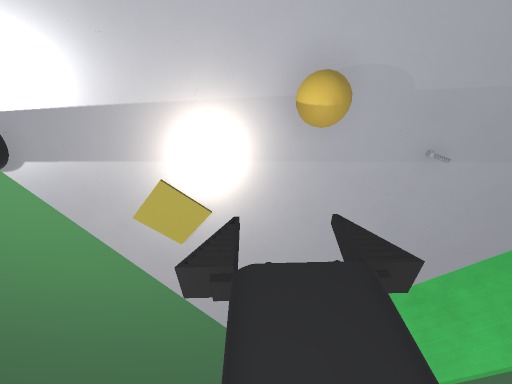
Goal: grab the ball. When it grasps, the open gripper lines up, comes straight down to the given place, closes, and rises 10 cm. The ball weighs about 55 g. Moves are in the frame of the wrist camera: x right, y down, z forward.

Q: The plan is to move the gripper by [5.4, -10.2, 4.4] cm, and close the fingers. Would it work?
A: No

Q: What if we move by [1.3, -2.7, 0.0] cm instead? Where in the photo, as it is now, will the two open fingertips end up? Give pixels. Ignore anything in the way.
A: [256, 186] and [348, 183]

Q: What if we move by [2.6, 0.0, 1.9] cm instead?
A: [271, 218] and [354, 216]

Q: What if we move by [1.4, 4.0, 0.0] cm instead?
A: [257, 272] and [349, 270]

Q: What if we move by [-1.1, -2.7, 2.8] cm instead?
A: [229, 186] and [309, 184]

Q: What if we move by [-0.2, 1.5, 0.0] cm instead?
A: [237, 240] and [329, 237]

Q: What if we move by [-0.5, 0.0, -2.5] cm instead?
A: [229, 225] and [337, 223]

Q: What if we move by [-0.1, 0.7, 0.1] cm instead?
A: [238, 229] and [329, 227]

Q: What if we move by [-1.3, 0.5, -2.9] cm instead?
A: [215, 234] and [325, 231]
